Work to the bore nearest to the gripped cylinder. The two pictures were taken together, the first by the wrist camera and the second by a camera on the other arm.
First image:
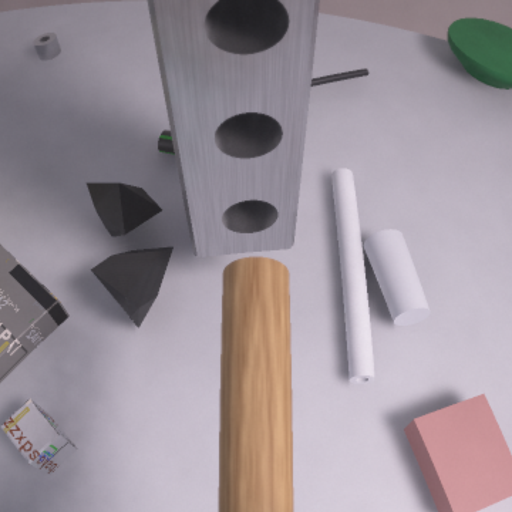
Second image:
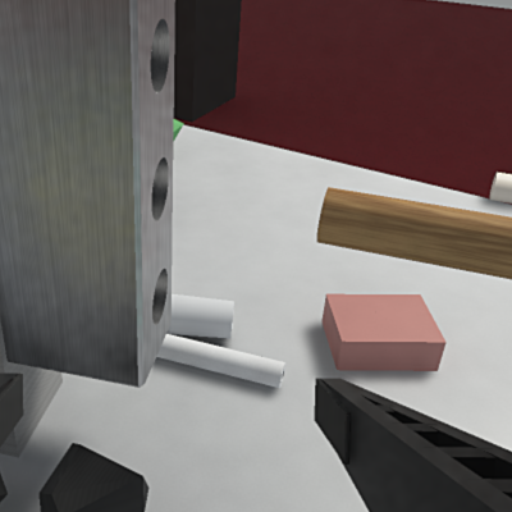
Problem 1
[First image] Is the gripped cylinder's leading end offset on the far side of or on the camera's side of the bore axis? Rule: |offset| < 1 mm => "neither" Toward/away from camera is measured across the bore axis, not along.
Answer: neither
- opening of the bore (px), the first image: (248, 136)
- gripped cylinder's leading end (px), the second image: (323, 214)
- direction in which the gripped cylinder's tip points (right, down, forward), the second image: [-0.93, -0.20, 0.32]
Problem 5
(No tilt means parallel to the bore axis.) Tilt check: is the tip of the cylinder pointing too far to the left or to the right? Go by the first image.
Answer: right
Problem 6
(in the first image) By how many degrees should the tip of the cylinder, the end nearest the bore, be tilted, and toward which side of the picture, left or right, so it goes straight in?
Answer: 6° to the left
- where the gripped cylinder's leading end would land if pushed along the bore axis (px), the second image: (157, 194)
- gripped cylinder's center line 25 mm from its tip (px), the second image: (407, 229)
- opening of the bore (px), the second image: (160, 189)
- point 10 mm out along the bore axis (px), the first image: (252, 157)
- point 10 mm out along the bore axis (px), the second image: (189, 193)
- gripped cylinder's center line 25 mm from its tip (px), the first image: (255, 360)
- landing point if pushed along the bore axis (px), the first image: (237, 137)
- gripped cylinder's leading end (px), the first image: (255, 274)
